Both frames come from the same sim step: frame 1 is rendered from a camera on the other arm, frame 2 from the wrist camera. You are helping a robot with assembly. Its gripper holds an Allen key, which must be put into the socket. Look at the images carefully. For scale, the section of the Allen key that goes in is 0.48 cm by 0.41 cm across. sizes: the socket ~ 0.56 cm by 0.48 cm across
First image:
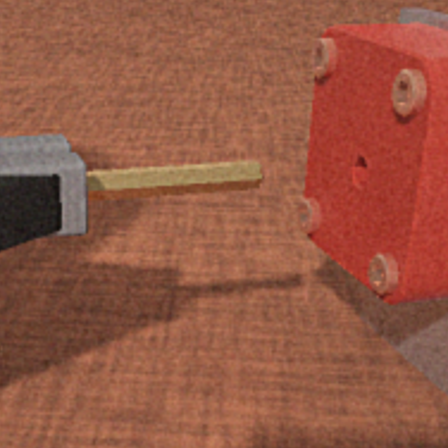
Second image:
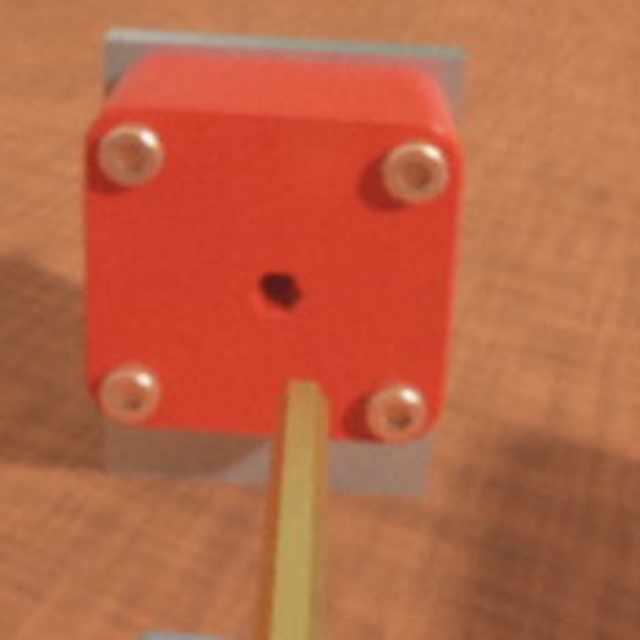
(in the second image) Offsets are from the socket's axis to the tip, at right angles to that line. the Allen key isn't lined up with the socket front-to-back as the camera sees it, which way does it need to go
back, away from the camera
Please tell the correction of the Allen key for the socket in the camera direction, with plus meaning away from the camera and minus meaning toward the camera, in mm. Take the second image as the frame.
+2 mm
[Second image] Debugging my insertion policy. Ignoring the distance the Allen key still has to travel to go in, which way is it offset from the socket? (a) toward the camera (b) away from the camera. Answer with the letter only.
a
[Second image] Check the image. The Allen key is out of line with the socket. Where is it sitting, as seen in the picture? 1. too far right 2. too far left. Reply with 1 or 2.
1
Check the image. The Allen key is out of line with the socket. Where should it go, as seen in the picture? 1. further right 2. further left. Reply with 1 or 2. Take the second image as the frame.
2
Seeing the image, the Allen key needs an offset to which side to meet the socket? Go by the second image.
The left
